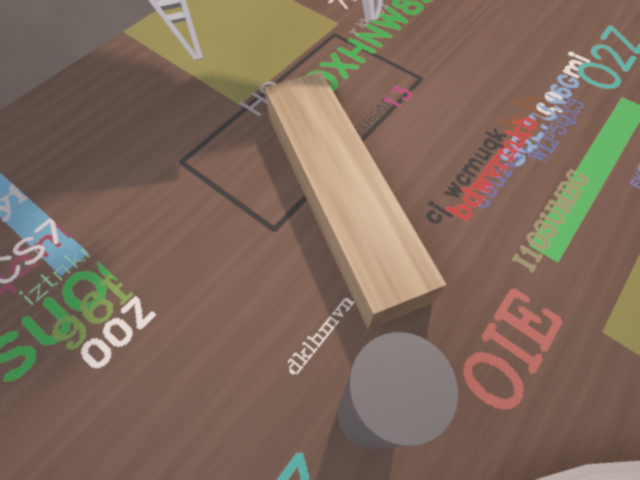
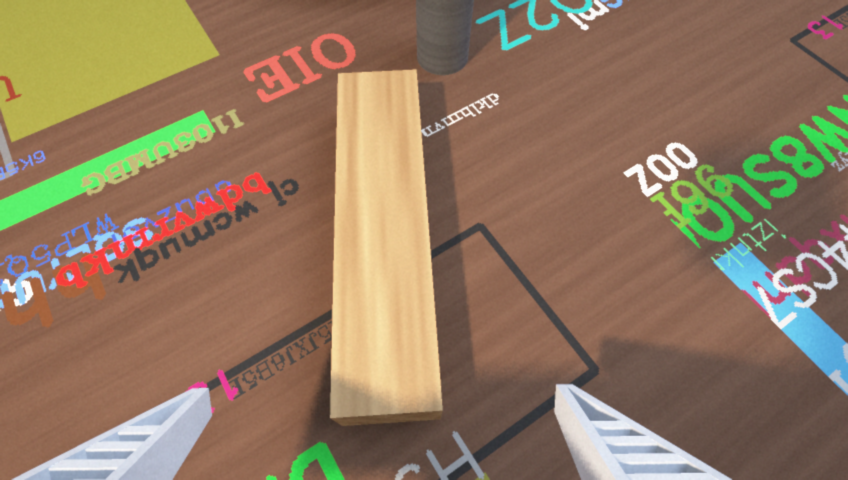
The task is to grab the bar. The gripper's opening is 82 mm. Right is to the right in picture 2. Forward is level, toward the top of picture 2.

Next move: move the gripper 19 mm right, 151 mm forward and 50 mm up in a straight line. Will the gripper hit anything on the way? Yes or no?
No
